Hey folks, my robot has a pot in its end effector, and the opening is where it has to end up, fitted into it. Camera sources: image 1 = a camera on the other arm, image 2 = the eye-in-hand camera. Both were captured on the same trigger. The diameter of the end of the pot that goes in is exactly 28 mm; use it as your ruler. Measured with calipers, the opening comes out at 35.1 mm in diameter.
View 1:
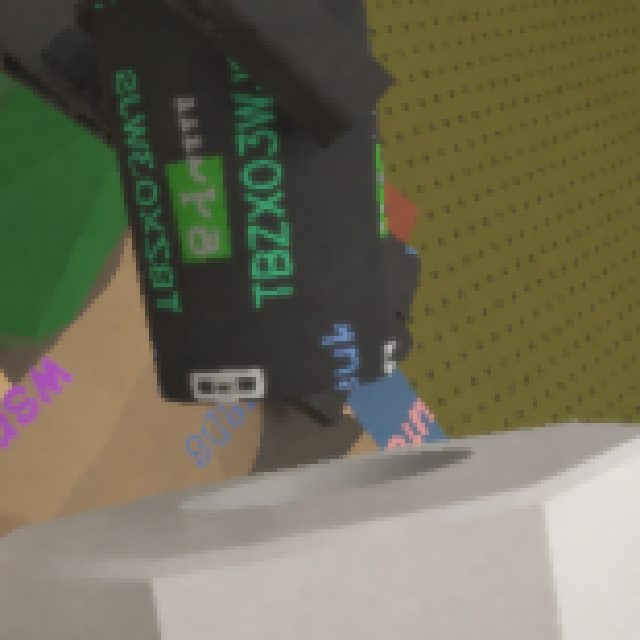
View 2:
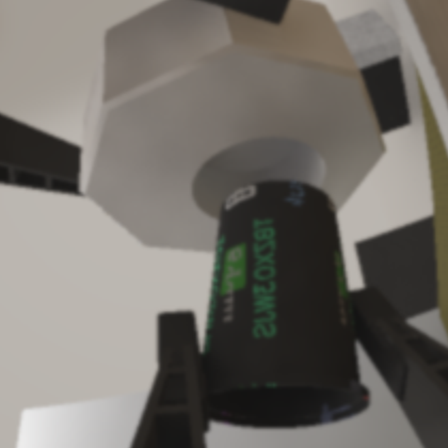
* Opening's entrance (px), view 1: (326, 479)
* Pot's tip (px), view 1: (277, 380)
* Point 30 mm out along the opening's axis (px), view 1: (278, 230)
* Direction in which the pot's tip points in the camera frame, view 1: [0.13, 0.99, 0.04]
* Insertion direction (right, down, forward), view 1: [0.17, 0.98, -0.13]
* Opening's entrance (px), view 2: (259, 184)
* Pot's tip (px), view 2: (278, 216)
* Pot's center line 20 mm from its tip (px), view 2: (279, 290)
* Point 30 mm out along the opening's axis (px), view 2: (281, 287)
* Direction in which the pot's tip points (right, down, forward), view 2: [0.10, -0.72, 0.69]
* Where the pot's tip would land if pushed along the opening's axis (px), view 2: (268, 176)
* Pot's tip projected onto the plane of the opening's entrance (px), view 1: (295, 484)
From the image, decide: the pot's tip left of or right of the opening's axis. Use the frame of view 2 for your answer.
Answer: Right
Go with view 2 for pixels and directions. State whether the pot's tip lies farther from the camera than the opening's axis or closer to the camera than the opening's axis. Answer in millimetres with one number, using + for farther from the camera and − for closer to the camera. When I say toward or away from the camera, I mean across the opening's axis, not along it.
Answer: -2
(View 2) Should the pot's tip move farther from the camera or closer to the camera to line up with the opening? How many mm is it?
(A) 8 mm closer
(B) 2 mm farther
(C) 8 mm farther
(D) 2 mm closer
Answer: B
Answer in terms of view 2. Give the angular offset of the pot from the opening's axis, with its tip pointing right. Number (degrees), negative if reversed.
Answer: 10
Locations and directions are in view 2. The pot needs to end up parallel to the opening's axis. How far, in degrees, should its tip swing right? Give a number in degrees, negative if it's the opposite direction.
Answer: -10
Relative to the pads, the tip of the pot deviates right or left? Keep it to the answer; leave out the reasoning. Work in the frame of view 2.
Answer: Right
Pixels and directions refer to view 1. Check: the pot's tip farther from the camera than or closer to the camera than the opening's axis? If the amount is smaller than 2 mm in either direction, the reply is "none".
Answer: none
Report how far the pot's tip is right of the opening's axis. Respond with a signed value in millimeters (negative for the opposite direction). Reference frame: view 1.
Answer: -4
